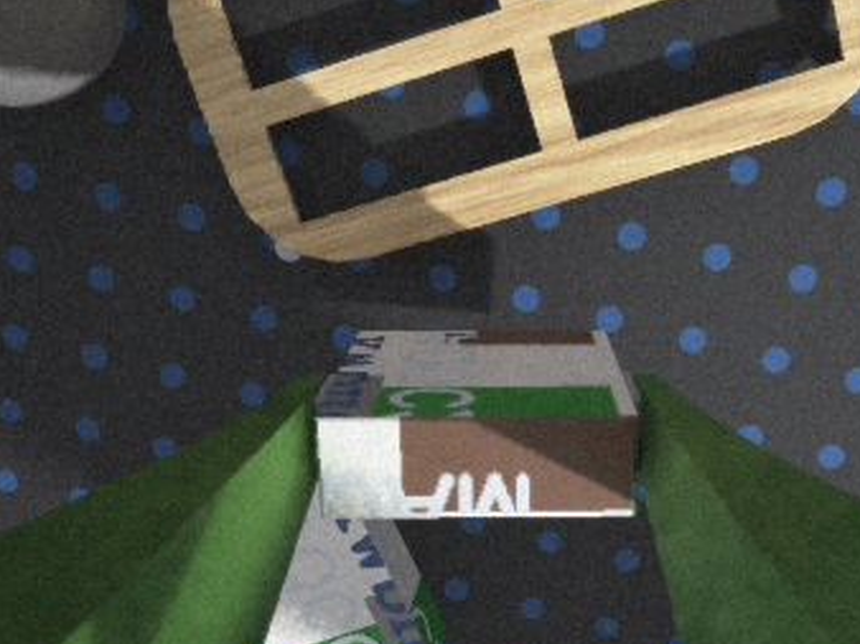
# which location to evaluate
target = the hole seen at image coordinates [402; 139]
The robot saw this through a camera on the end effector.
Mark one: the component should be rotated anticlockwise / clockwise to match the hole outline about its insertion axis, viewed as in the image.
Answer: anticlockwise
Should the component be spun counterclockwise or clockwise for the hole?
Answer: Counterclockwise
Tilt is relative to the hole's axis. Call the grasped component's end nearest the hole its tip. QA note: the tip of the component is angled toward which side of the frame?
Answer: Left
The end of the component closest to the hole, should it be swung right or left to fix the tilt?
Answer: It should be swung right.
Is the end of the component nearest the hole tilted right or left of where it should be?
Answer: left
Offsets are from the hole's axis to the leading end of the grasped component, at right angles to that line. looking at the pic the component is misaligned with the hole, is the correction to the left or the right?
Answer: to the left
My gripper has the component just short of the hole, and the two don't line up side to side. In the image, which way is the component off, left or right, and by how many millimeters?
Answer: Right, 14.3 mm
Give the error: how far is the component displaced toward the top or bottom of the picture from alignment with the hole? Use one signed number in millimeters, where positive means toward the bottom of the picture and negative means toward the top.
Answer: +36.6 mm
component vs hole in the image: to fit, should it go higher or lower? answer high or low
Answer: high
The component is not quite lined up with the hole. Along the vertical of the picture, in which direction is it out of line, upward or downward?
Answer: Downward
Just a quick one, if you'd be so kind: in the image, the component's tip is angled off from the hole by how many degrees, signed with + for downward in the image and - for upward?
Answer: +2°
